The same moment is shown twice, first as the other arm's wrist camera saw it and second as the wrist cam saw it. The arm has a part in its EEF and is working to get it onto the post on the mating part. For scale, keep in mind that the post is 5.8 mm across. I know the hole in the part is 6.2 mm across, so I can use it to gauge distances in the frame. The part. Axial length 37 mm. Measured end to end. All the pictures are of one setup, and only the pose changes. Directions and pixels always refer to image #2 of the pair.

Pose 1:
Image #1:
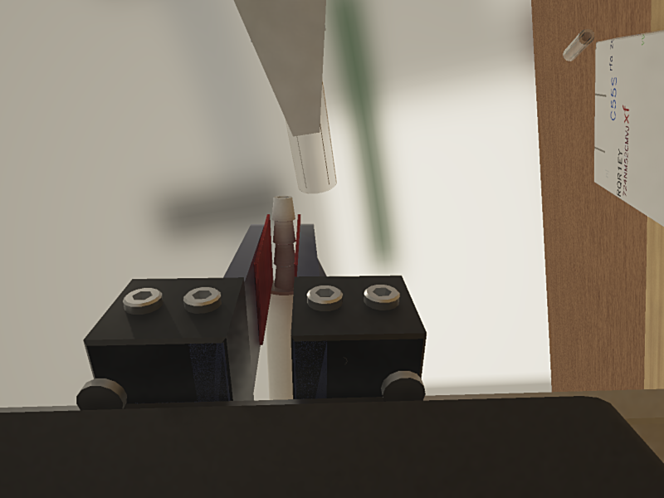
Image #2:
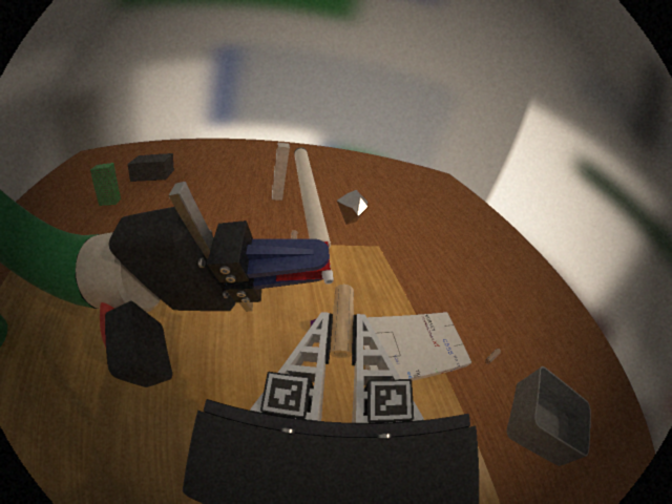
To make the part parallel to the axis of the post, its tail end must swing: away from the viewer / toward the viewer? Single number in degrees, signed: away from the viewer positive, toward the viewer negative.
11
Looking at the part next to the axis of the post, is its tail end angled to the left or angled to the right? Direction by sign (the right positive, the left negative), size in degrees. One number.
-15
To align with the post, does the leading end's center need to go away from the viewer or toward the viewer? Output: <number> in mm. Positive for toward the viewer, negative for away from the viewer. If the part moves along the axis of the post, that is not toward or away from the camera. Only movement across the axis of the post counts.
9.6

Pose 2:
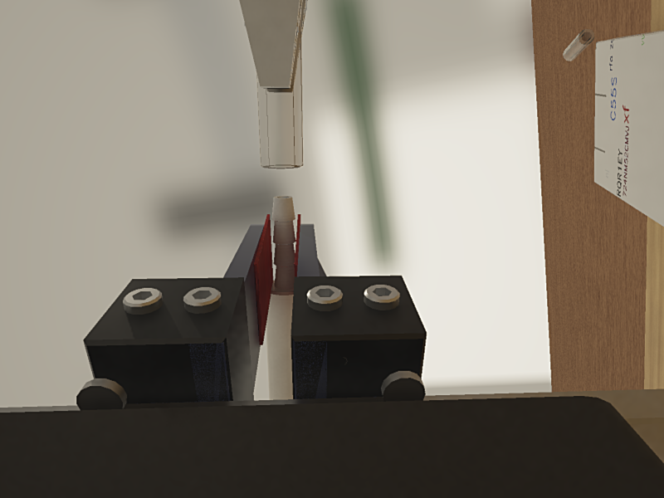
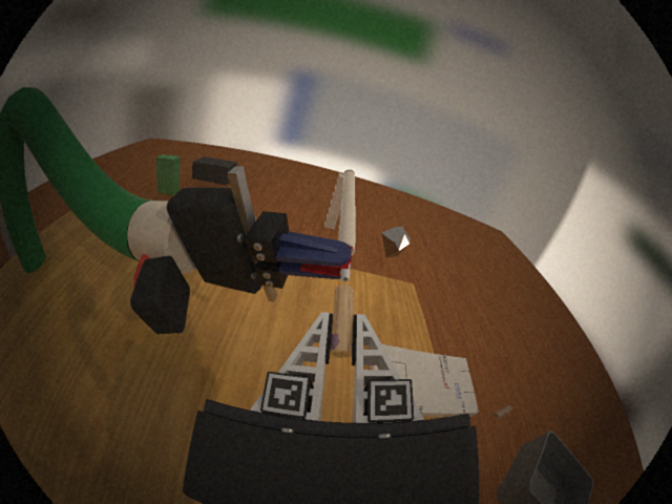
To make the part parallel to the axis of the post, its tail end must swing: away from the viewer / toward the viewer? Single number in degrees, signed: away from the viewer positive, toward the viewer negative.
0
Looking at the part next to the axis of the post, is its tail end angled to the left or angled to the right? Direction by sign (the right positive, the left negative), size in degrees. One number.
0
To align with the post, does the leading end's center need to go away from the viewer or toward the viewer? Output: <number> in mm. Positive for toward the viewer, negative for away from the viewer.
0.0

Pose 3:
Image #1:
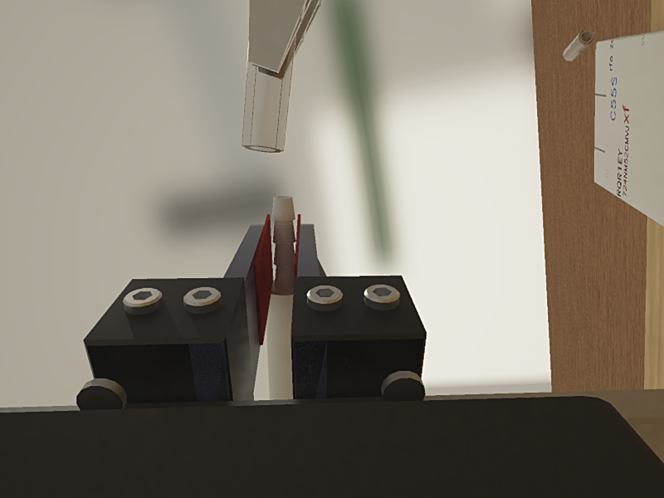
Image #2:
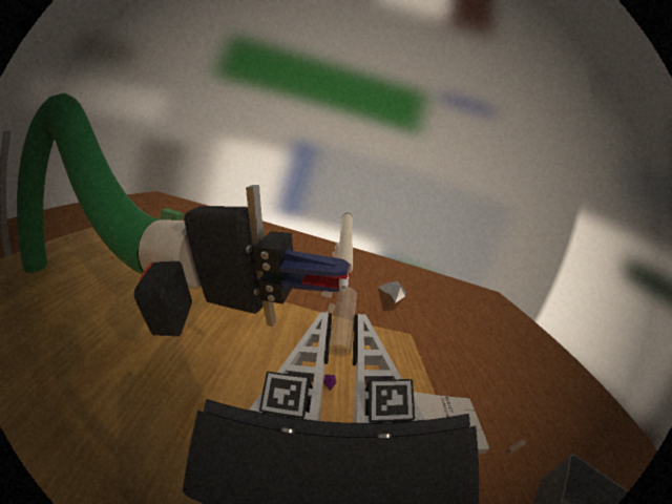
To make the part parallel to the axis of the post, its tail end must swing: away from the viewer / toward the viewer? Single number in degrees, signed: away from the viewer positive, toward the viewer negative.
-8
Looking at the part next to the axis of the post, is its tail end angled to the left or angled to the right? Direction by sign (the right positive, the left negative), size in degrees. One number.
-4
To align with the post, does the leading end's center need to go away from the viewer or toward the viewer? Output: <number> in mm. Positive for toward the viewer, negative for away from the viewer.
-4.6

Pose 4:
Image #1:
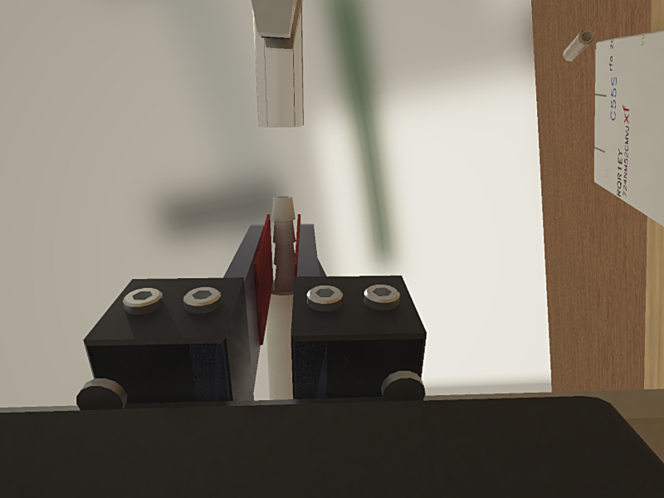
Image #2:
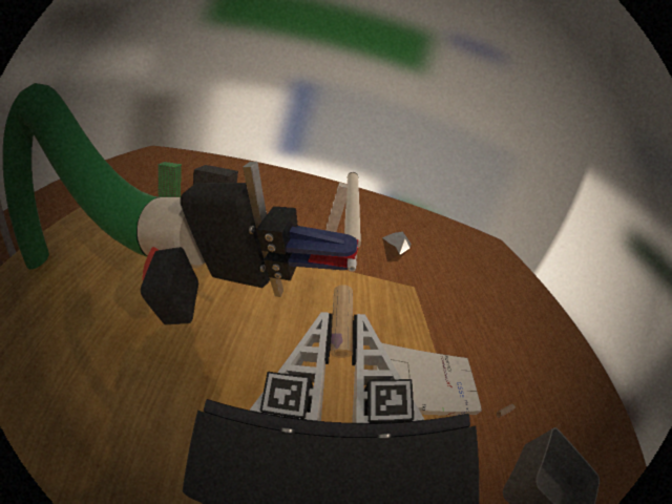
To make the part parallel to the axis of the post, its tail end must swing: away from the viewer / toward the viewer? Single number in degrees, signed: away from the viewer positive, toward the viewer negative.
0
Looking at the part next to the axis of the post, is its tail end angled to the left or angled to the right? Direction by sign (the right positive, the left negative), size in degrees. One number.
1
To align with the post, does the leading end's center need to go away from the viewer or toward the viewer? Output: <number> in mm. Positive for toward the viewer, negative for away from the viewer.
0.3

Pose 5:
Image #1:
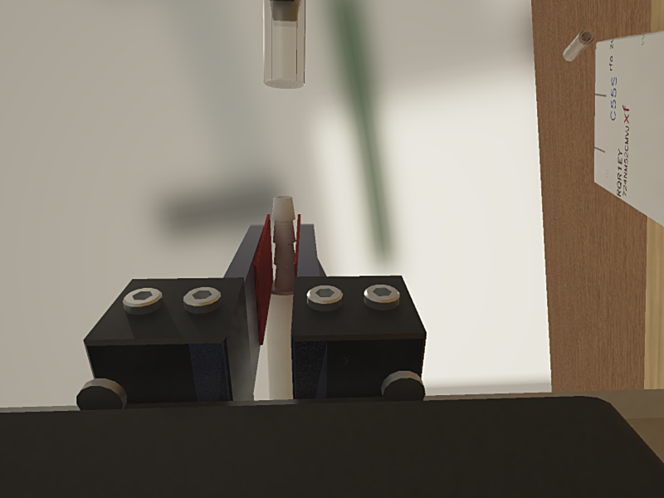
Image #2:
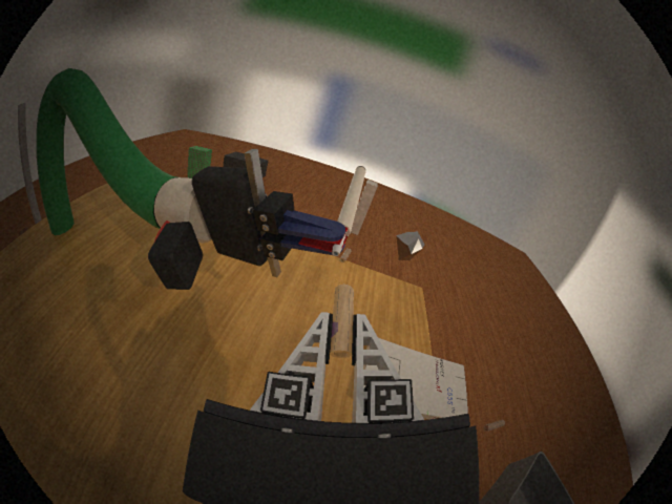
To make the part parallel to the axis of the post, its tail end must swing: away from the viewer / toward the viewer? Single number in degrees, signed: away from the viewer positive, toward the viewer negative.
0
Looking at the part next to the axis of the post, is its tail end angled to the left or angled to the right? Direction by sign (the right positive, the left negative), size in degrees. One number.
8

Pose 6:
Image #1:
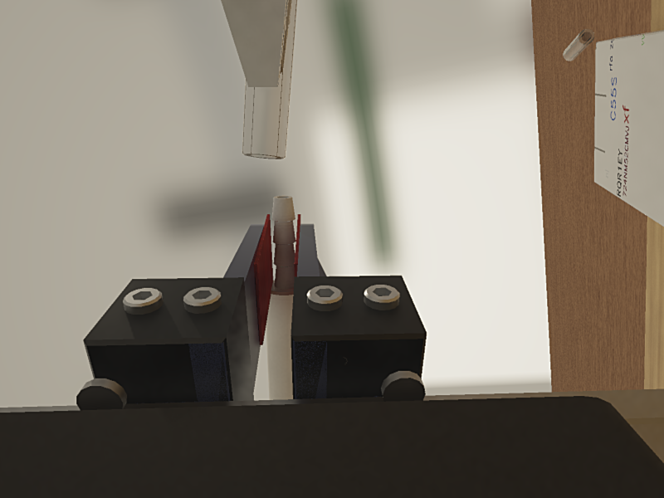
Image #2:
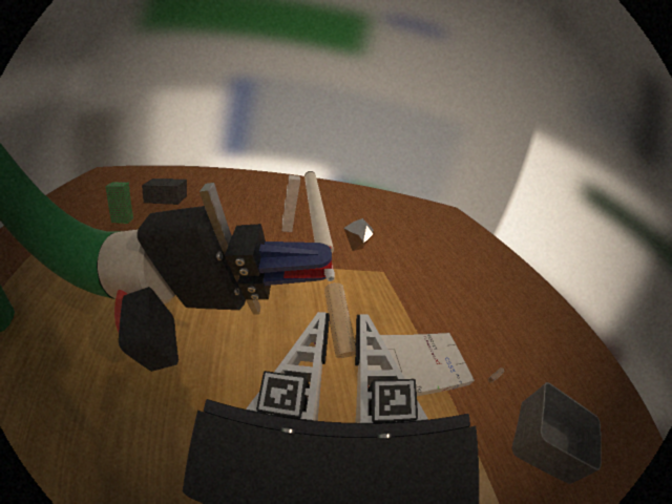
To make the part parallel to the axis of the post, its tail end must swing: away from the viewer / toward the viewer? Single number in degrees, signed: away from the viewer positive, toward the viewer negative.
-6
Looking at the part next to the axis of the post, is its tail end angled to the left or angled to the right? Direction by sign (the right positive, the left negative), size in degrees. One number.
-1
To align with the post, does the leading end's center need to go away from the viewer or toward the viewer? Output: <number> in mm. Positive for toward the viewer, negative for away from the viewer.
-4.1
